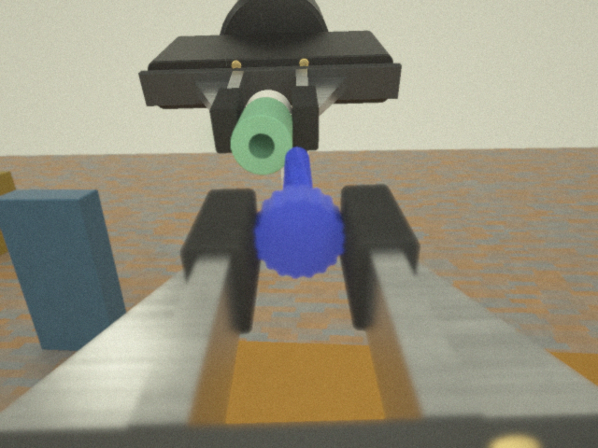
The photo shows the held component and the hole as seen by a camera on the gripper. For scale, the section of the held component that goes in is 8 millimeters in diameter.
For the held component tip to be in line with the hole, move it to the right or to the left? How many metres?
Left, 0.012 m
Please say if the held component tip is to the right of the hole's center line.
Yes
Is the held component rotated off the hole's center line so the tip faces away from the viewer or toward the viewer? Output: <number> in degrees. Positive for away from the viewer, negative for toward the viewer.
-1
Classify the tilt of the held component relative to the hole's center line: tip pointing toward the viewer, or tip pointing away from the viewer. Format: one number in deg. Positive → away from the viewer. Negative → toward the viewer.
-1
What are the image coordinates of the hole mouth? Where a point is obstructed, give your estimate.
(261, 146)
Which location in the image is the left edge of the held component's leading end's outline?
(285, 157)
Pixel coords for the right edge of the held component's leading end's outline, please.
(308, 159)
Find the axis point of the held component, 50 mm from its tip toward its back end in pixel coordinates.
(299, 238)
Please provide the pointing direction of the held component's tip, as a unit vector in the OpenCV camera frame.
[-0.02, -0.48, 0.88]
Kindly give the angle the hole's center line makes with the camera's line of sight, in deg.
18°
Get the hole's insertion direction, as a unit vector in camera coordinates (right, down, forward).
[-0.01, -0.47, 0.88]
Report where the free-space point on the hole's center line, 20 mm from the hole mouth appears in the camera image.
(257, 166)
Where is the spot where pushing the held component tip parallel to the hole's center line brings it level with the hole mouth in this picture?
(296, 147)
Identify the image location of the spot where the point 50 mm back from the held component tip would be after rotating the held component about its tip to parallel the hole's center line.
(299, 236)
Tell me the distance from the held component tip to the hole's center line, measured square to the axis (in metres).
0.012 m
